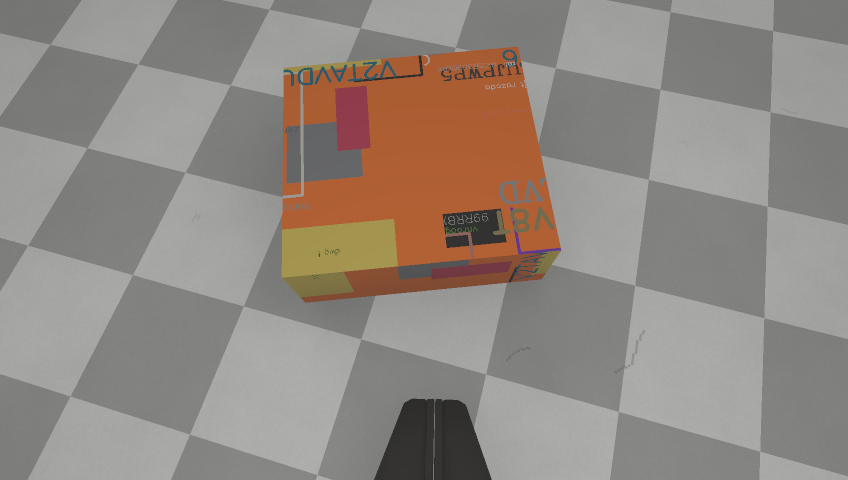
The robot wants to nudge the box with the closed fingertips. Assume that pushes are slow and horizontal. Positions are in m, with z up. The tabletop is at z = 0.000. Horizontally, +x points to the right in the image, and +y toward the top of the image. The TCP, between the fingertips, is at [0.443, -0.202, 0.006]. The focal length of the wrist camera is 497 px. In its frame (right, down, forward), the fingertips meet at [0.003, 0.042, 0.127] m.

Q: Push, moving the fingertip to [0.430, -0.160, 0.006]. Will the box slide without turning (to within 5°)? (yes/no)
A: no

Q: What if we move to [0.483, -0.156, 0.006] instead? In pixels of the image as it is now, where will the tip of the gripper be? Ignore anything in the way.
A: [574, 236]

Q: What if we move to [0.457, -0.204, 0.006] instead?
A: [489, 413]
